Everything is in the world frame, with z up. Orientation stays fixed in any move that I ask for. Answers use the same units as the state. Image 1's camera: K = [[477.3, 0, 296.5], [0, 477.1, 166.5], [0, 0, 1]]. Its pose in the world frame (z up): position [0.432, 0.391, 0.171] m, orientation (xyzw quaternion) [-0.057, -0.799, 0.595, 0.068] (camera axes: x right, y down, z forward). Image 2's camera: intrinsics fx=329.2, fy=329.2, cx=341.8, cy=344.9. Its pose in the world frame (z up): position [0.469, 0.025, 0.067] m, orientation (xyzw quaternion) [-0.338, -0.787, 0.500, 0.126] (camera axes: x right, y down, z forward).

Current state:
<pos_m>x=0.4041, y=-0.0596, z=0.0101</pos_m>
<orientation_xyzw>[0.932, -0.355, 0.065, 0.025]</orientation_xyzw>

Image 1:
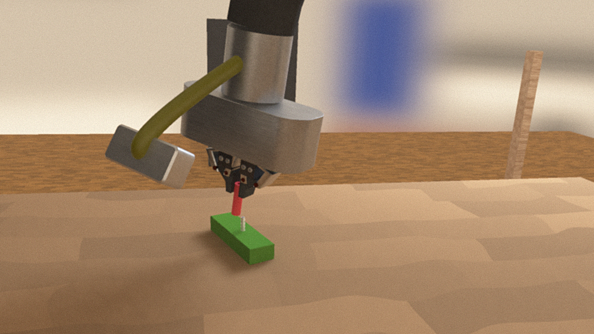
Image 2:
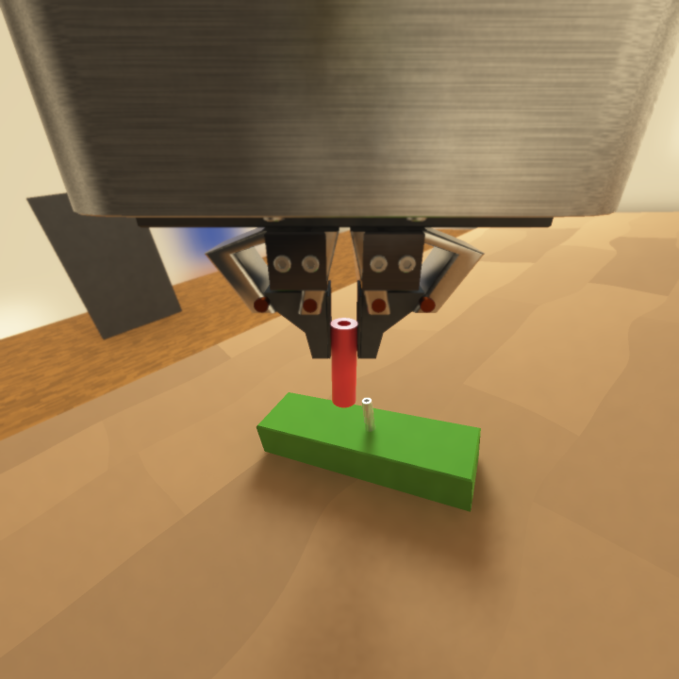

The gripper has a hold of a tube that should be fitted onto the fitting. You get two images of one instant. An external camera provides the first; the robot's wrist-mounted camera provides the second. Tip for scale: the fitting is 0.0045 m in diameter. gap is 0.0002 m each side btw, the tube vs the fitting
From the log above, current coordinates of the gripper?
x=0.4041, y=-0.0596, z=0.0101
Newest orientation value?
[0.932, -0.355, 0.065, 0.025]
